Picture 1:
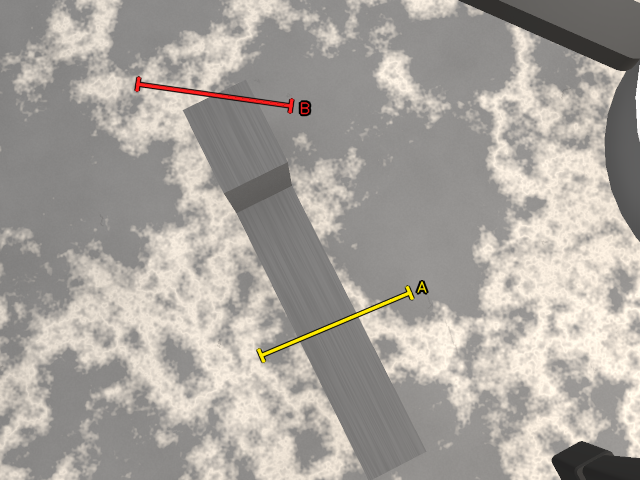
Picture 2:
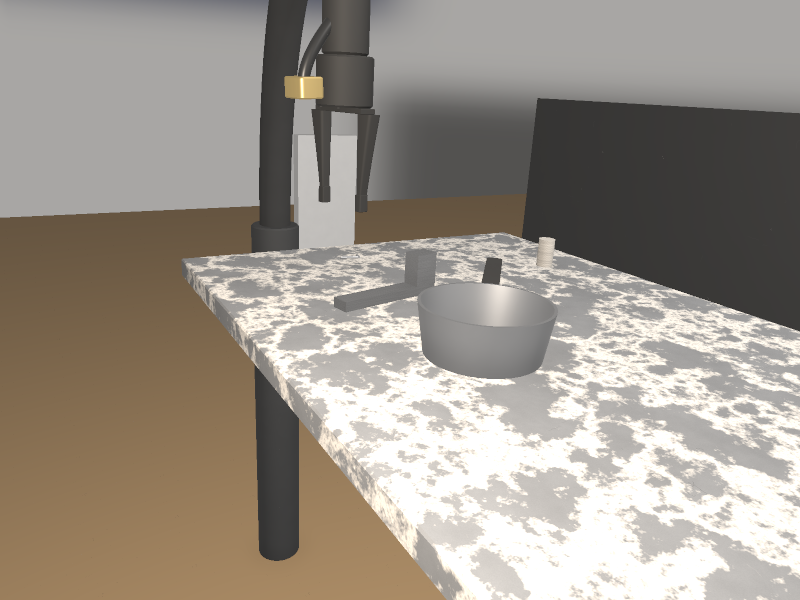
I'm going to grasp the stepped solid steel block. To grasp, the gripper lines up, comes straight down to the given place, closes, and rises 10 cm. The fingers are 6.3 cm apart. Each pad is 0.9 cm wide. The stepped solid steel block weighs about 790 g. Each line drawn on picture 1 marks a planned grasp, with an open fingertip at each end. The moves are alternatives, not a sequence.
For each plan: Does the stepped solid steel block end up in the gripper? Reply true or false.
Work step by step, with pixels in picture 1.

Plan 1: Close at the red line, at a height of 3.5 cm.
Open fingertips: (137, 84) and (290, 106)
Way in: clear.
The fingers overlap it by 2.4 cm from their tips.
They only catch its edge, so the first finger pushes it aside.
Answer: false

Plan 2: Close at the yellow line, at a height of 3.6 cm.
Open fingertips: (261, 355) and (409, 292)
Way in: clear.
Between the pads: nothing. They close 2.2 cm short of it.
Answer: false
